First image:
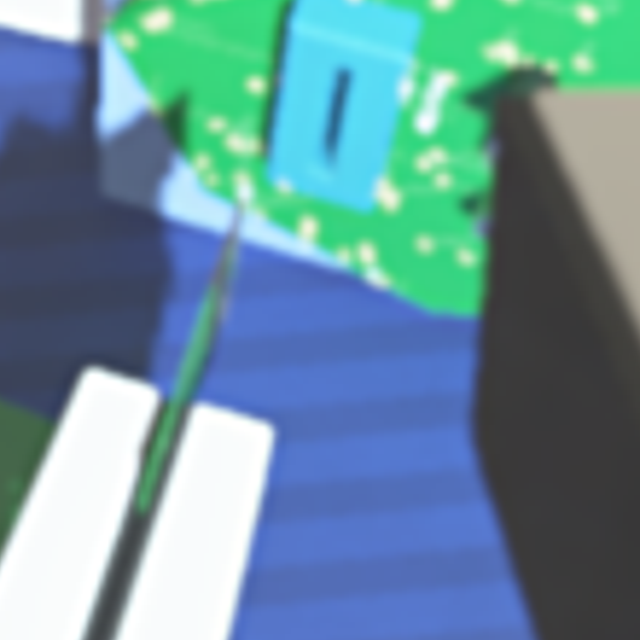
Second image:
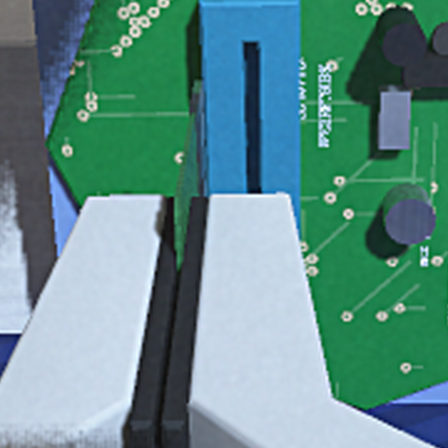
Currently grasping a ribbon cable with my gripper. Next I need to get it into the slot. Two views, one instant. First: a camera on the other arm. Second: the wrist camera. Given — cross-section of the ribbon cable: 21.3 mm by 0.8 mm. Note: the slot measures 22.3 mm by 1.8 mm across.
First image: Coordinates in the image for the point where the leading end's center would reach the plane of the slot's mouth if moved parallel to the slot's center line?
(285, 99)

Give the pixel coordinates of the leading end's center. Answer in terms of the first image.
(234, 251)

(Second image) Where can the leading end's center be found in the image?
(202, 178)

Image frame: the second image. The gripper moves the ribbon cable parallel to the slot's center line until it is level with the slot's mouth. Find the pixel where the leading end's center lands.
(209, 116)

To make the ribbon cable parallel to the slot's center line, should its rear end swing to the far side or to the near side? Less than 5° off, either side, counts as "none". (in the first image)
none

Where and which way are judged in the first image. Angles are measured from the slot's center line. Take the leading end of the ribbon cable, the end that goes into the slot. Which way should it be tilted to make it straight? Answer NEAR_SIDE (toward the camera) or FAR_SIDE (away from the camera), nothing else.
NEAR_SIDE

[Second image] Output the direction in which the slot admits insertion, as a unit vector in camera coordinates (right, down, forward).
[-0.01, -0.39, 0.92]

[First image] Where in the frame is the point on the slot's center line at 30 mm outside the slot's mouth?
(248, 382)

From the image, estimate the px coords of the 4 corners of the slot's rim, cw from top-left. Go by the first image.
(334, 65), (352, 70), (330, 177), (313, 172)

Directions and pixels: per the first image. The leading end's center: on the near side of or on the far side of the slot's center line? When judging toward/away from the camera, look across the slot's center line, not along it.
Near side

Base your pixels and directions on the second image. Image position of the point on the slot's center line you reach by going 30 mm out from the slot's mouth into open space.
(249, 248)

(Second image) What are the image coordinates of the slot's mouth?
(252, 131)

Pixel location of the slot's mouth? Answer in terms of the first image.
(332, 123)

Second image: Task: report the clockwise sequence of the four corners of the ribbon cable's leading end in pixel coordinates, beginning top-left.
(194, 82), (202, 82), (209, 268), (202, 268)

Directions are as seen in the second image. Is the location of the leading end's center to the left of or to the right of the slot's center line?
Left
